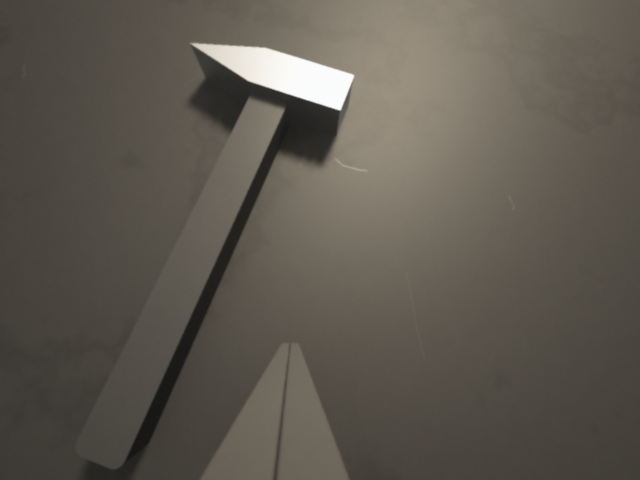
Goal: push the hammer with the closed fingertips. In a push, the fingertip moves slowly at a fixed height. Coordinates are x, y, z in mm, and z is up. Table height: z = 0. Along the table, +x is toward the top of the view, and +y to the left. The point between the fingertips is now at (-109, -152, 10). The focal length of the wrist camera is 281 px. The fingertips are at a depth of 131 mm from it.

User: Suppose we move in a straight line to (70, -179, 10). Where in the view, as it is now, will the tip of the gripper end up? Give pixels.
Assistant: (340, 43)

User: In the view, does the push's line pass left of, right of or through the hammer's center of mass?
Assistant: Right of it

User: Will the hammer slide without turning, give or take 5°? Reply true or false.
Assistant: false

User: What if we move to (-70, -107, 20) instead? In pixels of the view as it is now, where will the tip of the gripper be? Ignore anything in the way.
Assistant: (193, 260)

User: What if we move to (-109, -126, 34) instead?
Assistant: (216, 354)

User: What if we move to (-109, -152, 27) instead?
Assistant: (286, 352)

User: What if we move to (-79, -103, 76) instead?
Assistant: (85, 253)
